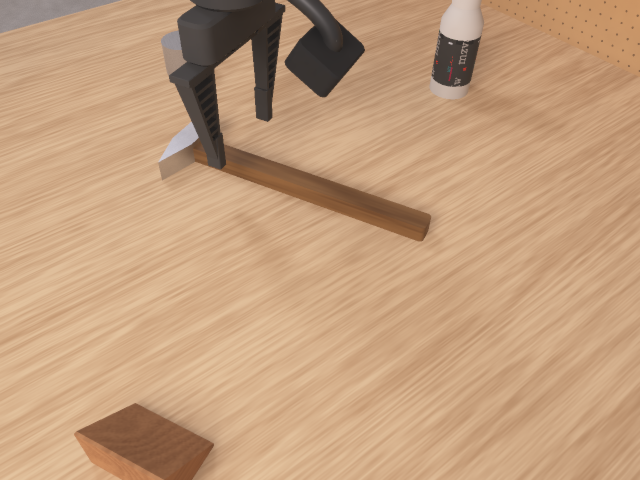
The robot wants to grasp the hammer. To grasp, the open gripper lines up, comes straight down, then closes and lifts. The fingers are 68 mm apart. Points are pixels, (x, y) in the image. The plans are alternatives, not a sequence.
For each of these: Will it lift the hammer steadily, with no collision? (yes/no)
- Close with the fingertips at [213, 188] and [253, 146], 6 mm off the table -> yes
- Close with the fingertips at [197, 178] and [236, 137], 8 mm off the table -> yes
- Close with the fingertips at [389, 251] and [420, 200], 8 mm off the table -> no
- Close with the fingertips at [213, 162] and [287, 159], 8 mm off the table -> no
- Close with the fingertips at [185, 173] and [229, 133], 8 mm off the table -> yes
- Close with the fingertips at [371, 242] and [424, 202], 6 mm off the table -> no
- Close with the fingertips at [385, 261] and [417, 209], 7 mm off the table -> no
